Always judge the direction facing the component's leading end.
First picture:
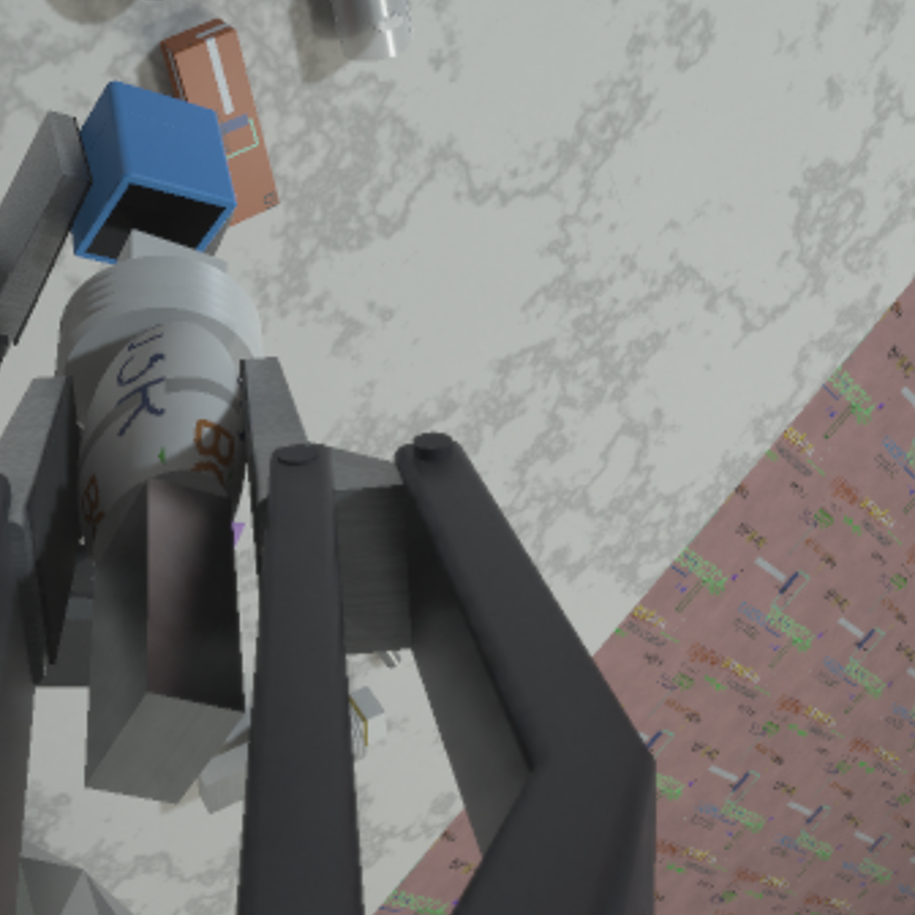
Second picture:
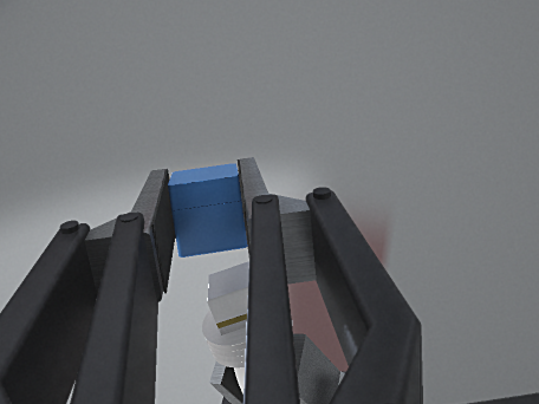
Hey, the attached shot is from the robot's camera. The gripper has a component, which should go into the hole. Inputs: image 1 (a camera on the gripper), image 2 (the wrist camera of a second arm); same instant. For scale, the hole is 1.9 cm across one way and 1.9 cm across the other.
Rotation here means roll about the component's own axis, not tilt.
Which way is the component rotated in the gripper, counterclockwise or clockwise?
Counterclockwise
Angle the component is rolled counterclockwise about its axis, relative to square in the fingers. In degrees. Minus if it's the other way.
28
